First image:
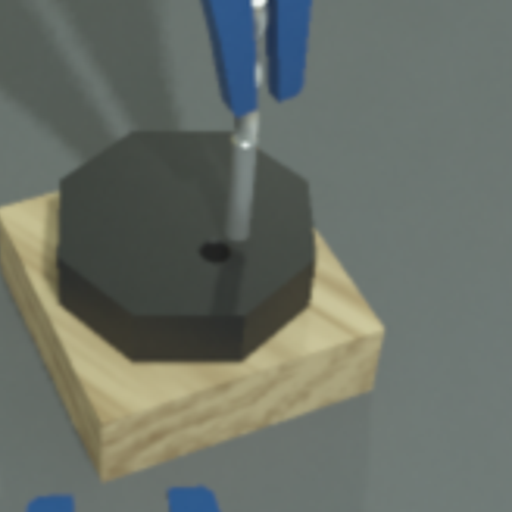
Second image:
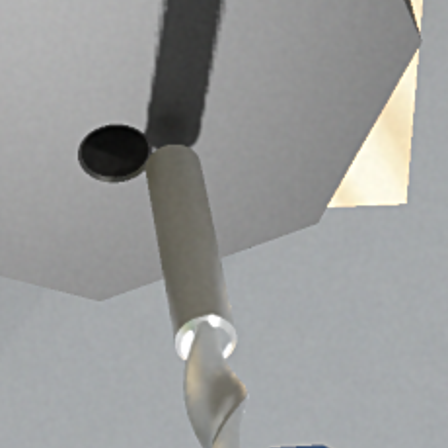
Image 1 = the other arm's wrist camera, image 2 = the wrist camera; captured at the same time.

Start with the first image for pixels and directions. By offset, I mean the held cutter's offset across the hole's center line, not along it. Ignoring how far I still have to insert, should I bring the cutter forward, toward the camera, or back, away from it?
I should bring it forward.
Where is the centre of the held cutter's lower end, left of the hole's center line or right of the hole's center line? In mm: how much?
4 mm right
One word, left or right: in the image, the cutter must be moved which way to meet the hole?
left
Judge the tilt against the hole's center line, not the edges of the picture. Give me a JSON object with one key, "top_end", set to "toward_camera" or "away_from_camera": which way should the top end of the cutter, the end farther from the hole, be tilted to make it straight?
{"top_end": "toward_camera"}
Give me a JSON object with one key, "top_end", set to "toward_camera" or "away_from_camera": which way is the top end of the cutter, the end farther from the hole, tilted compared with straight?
{"top_end": "away_from_camera"}
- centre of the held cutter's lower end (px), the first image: (236, 234)
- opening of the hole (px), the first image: (215, 251)
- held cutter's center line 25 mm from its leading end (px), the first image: (244, 136)
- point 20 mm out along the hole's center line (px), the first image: (220, 180)
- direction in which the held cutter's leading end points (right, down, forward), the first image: [-0.01, 0.77, 0.64]
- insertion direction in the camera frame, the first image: [0.00, 0.70, 0.71]
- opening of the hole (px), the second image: (115, 153)
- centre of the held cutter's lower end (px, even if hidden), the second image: (172, 164)
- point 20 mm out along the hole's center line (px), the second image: (126, 310)
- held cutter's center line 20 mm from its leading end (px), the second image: (199, 307)
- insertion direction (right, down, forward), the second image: [-0.09, -0.58, 0.81]
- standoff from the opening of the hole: 2 mm
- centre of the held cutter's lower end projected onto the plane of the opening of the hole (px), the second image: (170, 147)
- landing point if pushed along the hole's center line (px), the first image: (236, 242)
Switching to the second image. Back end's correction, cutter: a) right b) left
b
